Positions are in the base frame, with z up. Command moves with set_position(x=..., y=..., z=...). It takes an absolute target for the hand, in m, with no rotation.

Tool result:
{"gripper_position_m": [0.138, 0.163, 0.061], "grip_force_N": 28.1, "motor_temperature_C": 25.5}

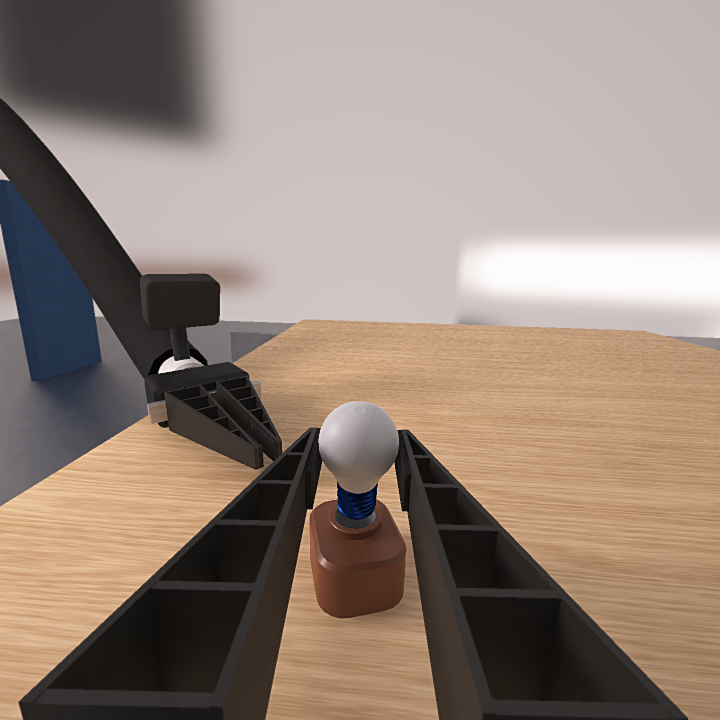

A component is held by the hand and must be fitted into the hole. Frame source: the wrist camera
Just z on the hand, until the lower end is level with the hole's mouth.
set_position(x=0.138, y=0.163, z=0.054)
